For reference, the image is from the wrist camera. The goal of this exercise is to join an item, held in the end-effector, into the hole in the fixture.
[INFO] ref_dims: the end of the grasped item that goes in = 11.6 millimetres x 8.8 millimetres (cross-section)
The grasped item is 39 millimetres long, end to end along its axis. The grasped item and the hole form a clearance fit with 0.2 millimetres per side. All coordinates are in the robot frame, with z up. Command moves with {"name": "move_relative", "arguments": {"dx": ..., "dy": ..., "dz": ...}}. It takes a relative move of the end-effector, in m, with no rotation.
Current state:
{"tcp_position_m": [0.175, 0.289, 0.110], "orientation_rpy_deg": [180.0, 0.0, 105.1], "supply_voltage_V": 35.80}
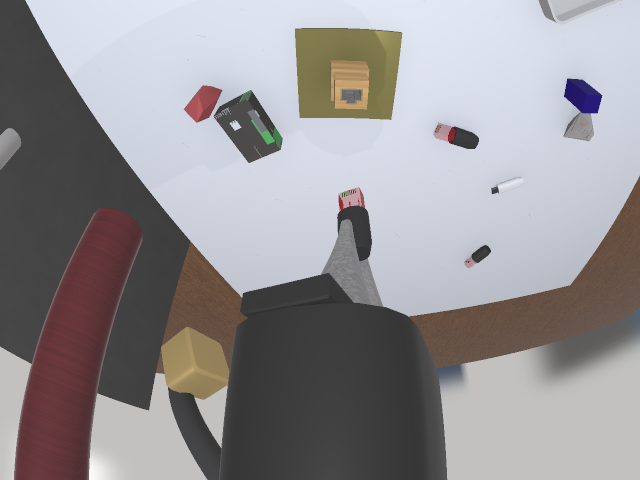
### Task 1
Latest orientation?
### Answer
[180.0, 0.0, 105.1]

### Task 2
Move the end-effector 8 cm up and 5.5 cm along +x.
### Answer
{"name": "move_relative", "arguments": {"dx": 0.055, "dy": 0.000, "dz": 0.080}}
